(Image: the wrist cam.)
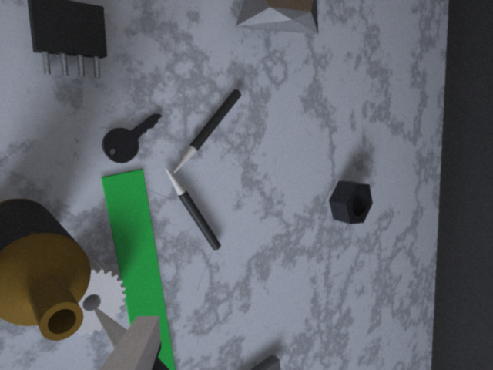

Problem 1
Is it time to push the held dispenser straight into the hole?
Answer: Not yet. Swing the held dispenser's rear end 3 deg left and 3 deg to the near side, pivoting on its tip. Move the held dispenser 8.7 mm left and 1.8 mm to the far side. Then guide it straight in.

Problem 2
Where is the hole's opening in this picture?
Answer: (62, 321)

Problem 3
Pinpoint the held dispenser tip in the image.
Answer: (96, 310)

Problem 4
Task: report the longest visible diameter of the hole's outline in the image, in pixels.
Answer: 31 px

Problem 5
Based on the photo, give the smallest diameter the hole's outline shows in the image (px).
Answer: 22 px

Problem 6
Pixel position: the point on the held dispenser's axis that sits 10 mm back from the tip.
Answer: (110, 326)

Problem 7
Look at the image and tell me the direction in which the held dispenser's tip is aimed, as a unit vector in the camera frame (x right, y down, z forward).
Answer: [-0.67, -0.18, 0.72]

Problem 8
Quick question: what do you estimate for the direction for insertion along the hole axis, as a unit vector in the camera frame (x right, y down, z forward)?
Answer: [-0.62, -0.16, 0.77]

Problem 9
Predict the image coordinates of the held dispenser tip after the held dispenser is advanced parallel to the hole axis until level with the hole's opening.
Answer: (88, 298)

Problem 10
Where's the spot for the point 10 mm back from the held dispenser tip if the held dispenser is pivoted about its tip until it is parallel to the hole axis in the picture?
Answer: (108, 326)
